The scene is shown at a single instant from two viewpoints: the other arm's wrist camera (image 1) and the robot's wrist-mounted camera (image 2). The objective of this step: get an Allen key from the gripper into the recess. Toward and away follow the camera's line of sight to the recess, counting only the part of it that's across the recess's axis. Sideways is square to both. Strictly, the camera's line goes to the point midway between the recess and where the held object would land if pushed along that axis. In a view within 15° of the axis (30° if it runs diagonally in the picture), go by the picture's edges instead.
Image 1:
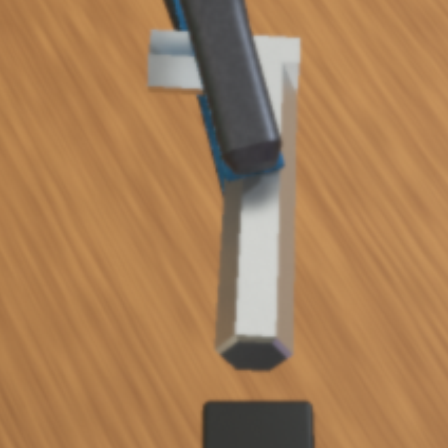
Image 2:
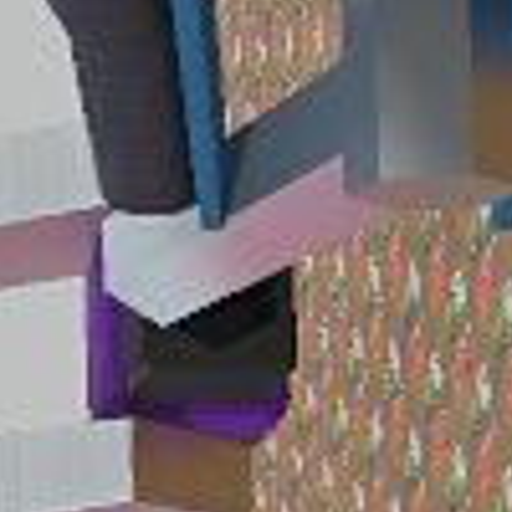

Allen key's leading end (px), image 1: [253, 356]
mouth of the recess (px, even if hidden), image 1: [255, 412]
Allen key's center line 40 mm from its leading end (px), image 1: [263, 94]
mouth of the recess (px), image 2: [215, 283]
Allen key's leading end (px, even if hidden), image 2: [158, 259]
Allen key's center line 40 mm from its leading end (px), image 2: [394, 123]
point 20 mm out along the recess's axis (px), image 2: [259, 205]
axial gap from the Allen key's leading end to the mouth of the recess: 0.0053 m
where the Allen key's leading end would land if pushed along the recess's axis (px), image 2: [149, 278]
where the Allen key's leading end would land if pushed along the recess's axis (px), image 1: [254, 402]
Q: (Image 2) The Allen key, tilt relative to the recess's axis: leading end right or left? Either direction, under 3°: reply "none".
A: left
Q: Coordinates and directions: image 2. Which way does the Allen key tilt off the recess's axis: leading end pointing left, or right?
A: left
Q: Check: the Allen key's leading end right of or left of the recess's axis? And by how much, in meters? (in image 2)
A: left, 0.0042 m
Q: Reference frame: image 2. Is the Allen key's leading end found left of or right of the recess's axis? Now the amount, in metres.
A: left, 0.0042 m
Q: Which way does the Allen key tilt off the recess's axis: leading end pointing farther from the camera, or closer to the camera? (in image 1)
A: closer
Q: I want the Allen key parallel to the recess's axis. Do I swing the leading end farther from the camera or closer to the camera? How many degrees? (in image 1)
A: farther, 11°
